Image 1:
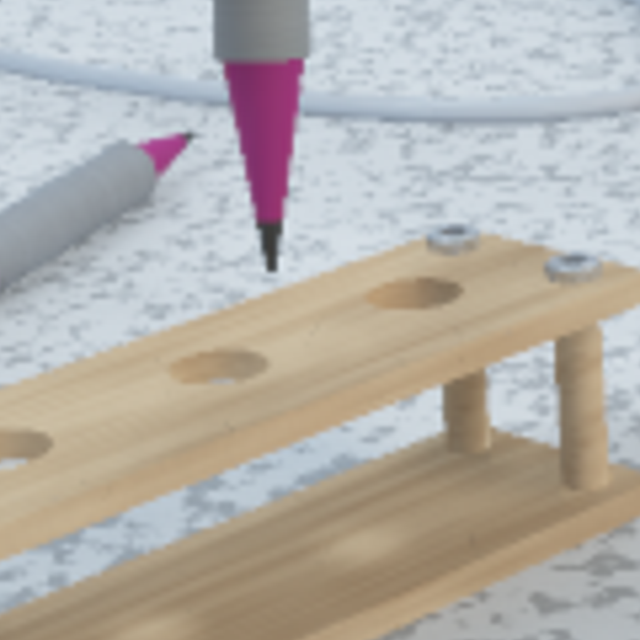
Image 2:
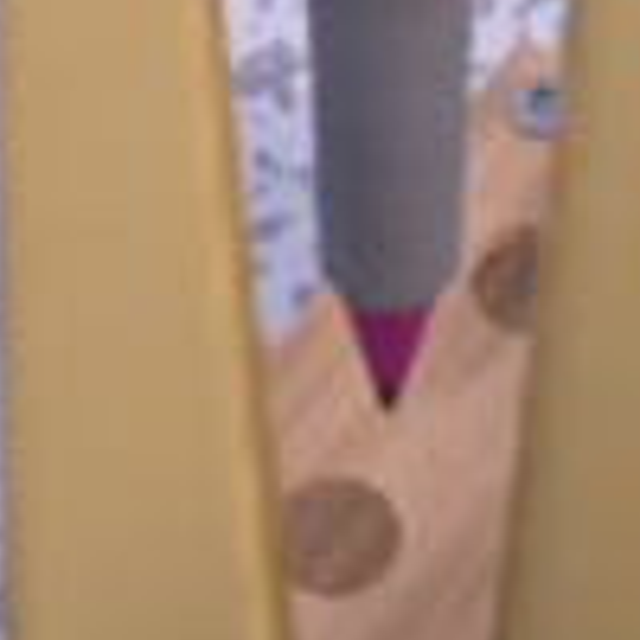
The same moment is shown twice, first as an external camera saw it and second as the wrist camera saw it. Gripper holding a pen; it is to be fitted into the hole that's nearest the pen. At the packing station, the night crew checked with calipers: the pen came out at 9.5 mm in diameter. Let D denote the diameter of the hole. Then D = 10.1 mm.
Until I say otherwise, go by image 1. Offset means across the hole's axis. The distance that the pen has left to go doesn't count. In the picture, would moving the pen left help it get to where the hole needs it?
Yes

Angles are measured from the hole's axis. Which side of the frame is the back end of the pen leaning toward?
Right

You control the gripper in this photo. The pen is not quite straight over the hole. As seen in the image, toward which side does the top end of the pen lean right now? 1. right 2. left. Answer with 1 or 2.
1

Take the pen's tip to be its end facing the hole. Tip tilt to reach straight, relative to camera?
9° away from the camera.

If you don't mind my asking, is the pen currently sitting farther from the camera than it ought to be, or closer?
farther
